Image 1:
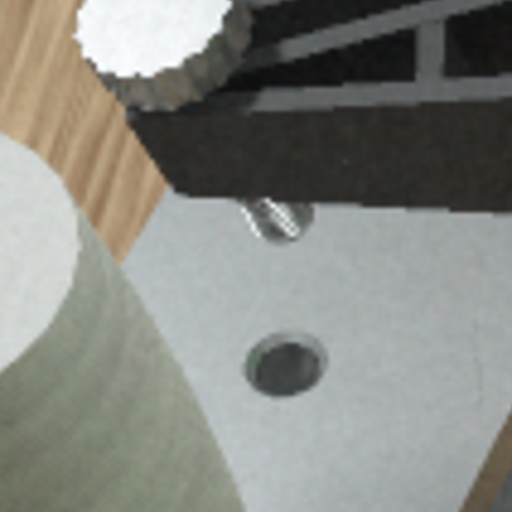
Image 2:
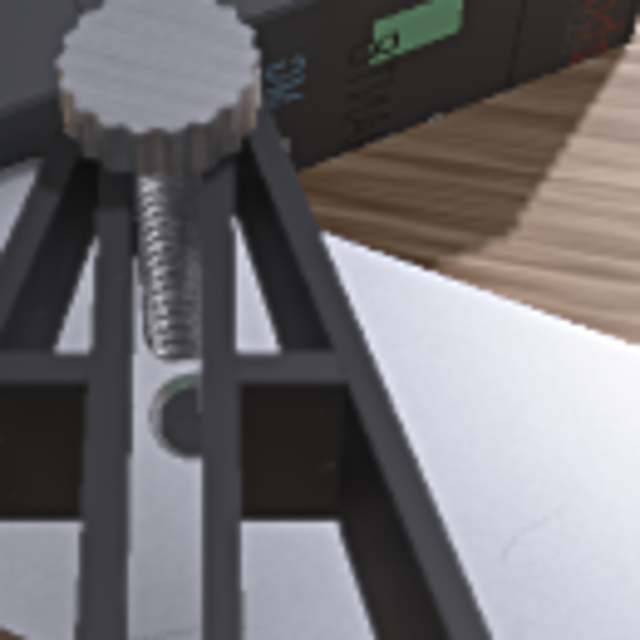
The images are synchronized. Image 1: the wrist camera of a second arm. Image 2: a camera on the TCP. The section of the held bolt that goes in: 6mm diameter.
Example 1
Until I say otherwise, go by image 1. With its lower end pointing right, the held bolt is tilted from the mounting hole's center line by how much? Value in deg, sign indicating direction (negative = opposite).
10.7
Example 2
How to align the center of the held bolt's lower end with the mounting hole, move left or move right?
left
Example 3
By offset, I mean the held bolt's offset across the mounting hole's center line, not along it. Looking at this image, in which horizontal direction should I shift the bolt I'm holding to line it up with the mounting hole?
To the left.
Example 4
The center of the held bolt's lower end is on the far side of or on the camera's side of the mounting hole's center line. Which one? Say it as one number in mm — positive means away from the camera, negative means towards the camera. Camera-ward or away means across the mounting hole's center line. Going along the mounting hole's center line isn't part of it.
-2
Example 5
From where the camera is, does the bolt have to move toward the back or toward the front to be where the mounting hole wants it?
back
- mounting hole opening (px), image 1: (285, 364)
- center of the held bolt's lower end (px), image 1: (286, 220)
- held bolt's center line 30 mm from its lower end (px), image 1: (161, 22)
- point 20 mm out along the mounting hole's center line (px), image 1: (247, 241)
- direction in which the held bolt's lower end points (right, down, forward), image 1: [0.23, 0.46, 0.86]
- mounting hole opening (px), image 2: (195, 416)
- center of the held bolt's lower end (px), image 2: (181, 336)
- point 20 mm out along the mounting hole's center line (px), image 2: (195, 309)
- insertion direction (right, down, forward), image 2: [0.00, 0.64, 0.77]
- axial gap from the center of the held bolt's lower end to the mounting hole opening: 24 mm
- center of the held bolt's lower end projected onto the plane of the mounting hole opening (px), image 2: (182, 464)
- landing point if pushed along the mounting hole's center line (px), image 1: (330, 370)
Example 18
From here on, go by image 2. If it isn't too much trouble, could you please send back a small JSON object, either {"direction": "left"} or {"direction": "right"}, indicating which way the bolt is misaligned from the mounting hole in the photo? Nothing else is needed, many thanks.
{"direction": "left"}
